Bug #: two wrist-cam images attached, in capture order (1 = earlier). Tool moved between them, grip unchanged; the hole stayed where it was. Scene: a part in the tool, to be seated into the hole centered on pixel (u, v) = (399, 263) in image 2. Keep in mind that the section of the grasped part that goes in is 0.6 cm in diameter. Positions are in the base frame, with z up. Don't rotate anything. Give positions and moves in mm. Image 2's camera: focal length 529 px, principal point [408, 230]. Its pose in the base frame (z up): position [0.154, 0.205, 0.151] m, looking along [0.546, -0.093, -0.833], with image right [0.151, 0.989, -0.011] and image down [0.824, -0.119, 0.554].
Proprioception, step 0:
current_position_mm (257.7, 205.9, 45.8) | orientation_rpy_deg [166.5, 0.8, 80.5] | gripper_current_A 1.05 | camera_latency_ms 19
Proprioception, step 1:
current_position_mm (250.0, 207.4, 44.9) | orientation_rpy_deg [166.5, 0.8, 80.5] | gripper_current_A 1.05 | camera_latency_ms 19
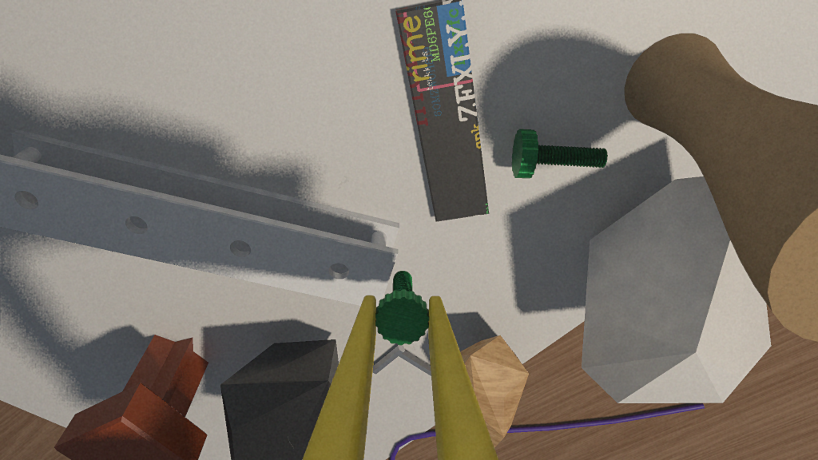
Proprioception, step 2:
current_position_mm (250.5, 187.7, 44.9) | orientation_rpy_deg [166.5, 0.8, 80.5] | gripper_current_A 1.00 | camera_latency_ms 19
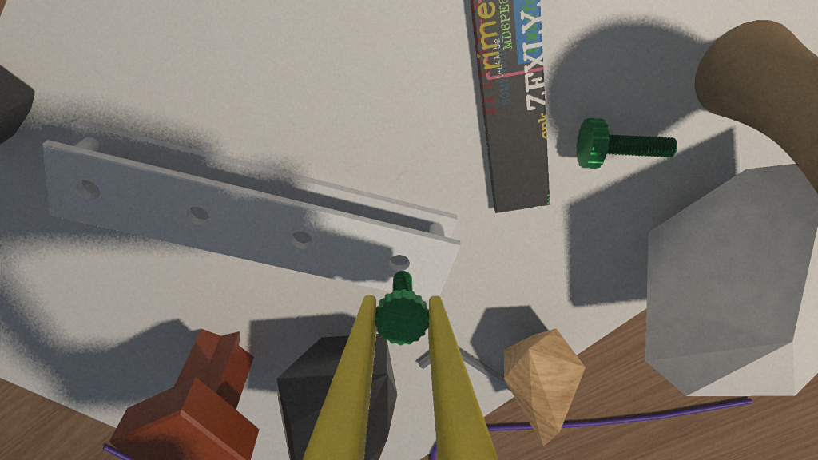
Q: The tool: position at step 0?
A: (257.7, 205.9, 45.8)
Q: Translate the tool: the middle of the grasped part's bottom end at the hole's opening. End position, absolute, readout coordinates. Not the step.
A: (248.2, 186.9, 39.7)
